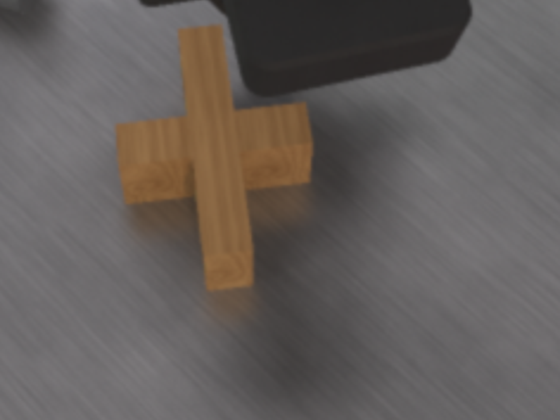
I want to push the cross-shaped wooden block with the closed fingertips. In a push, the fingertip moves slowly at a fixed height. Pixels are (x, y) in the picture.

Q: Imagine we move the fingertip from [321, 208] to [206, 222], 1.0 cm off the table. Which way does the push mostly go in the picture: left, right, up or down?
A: left

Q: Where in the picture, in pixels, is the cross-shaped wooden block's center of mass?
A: [214, 153]

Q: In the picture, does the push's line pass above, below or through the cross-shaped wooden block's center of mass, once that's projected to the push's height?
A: Below it

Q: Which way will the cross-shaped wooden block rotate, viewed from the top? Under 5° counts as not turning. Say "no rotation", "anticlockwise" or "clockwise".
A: clockwise
